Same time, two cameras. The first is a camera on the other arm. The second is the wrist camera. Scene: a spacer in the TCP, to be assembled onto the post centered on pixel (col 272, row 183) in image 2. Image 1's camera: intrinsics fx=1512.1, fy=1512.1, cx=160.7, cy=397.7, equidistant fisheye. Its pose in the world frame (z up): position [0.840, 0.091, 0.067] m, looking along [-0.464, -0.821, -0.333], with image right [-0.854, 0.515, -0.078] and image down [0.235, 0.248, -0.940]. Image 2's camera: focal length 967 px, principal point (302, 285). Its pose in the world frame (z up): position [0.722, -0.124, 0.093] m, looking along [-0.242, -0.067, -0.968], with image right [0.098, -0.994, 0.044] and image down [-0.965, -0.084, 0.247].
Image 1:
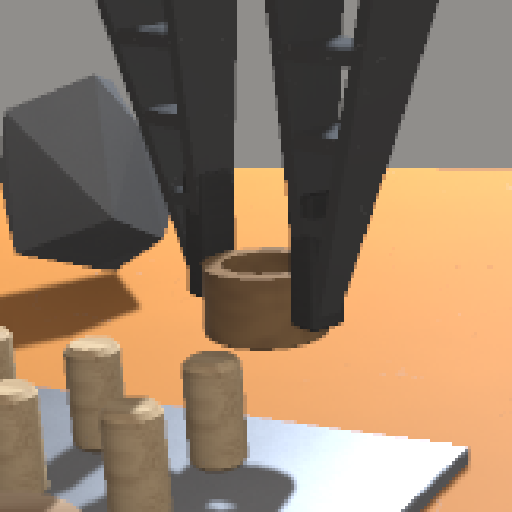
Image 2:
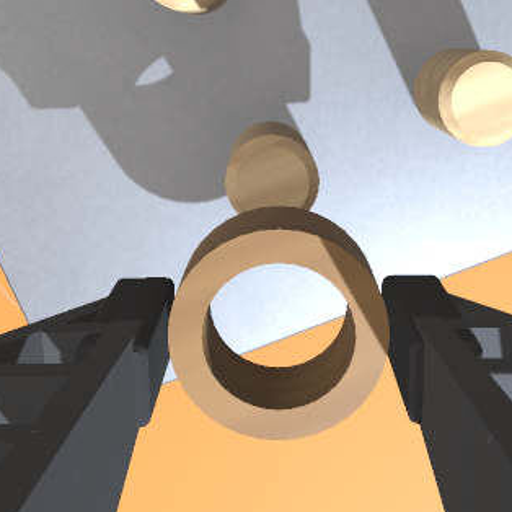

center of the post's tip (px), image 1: (211, 357)
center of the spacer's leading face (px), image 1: (267, 331)
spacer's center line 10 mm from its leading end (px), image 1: (265, 278)
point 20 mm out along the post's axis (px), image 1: (203, 248)
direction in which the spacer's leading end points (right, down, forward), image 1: [0.06, 0.94, 0.34]
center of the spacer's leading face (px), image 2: (278, 302)
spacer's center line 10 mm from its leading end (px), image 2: (278, 329)
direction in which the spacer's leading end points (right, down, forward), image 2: [-0.03, -0.26, 0.96]
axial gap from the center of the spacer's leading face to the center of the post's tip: 1 mm
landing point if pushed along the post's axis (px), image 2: (278, 299)
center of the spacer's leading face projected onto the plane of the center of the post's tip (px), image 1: (267, 338)

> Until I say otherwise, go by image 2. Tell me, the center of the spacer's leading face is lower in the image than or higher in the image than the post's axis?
lower

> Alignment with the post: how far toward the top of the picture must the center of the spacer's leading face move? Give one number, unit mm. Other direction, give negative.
14

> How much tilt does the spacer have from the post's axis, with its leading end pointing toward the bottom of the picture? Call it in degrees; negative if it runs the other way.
-1

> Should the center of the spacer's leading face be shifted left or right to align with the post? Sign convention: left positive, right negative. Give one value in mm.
1
